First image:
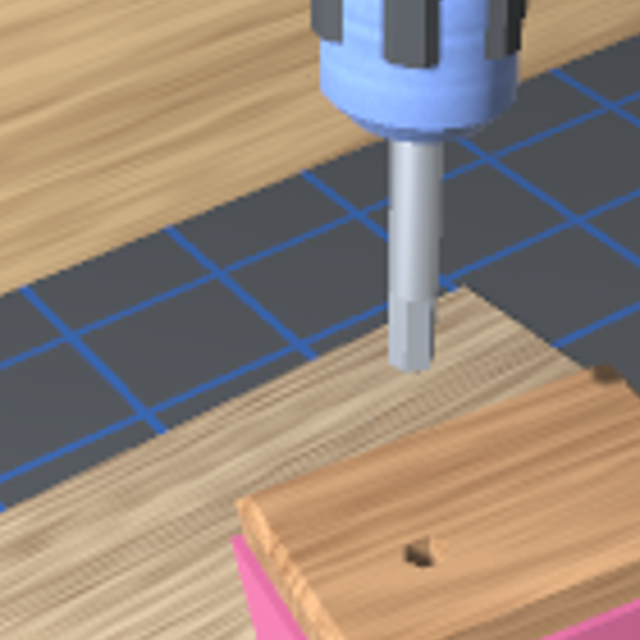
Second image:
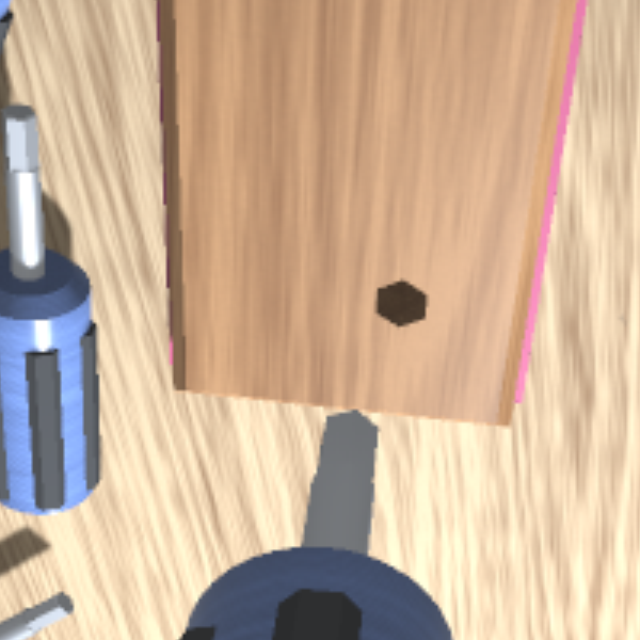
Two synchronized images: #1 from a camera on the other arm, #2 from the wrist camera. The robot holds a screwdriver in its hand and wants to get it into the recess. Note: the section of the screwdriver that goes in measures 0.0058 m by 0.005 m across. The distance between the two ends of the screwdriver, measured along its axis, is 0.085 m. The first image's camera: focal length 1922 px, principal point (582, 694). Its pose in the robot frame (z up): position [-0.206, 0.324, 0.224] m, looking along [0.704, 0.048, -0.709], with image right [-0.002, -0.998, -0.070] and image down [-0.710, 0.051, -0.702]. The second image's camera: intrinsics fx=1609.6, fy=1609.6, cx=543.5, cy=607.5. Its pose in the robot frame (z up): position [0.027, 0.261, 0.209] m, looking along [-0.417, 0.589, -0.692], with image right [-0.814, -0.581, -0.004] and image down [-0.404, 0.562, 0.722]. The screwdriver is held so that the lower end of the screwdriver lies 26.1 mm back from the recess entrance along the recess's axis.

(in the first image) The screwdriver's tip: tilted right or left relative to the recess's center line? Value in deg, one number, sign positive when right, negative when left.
-9.3
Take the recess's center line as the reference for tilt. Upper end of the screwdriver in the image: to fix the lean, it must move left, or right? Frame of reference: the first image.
left
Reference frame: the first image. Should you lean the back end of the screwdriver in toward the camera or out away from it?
toward
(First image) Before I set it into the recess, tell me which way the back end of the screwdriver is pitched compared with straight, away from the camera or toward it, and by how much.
Away from the camera by 2.5°
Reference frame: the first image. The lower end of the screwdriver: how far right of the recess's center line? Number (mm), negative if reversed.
2.0
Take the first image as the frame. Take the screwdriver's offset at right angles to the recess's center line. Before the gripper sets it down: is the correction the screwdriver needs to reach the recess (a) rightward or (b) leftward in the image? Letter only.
b
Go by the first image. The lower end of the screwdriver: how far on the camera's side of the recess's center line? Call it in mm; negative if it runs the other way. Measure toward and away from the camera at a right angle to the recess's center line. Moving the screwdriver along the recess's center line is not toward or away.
-4.3
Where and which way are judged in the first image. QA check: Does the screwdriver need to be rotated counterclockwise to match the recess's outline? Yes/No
Yes
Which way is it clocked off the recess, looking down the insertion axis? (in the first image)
Clockwise
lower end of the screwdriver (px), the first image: (410, 362)
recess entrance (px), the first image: (425, 552)
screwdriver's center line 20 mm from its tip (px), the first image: (415, 209)
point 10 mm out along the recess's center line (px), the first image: (415, 491)
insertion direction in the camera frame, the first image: [0.07, 0.70, 0.71]
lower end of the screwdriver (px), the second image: (350, 432)
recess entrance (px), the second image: (401, 303)
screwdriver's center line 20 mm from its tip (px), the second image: (334, 551)
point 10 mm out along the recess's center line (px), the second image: (395, 360)
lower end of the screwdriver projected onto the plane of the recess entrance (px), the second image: (371, 275)
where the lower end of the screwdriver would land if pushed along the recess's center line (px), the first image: (437, 528)
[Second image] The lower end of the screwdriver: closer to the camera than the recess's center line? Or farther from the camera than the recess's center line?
closer
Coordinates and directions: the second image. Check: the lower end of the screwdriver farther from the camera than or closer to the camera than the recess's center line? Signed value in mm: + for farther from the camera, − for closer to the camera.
-3.1
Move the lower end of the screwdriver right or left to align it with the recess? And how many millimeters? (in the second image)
3.5 mm right
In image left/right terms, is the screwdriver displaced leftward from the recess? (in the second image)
Yes
